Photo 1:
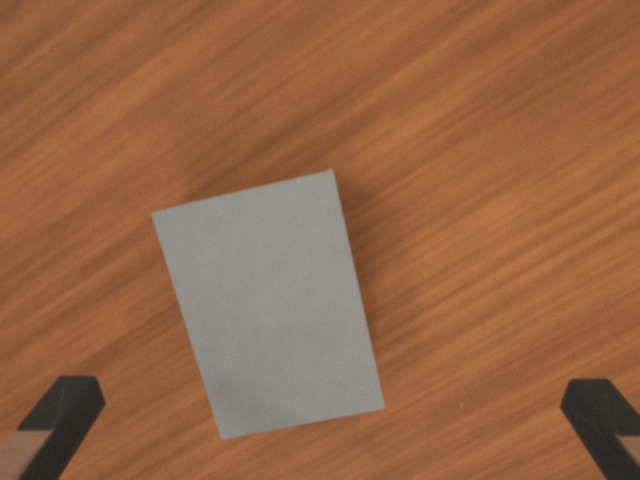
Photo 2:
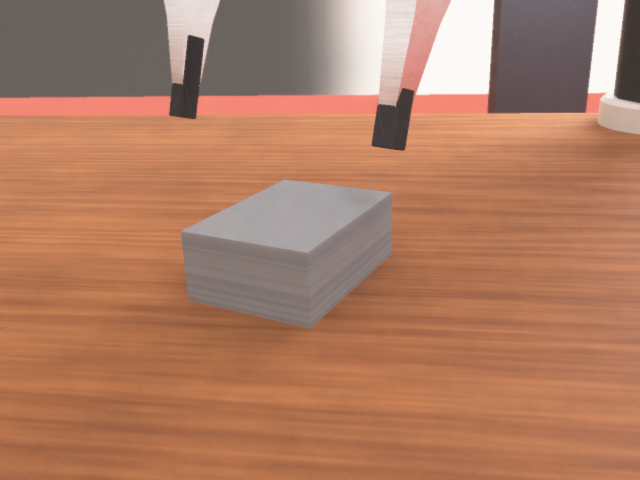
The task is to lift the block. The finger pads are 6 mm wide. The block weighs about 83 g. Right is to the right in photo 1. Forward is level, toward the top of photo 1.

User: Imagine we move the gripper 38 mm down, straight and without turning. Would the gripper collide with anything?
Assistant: No.
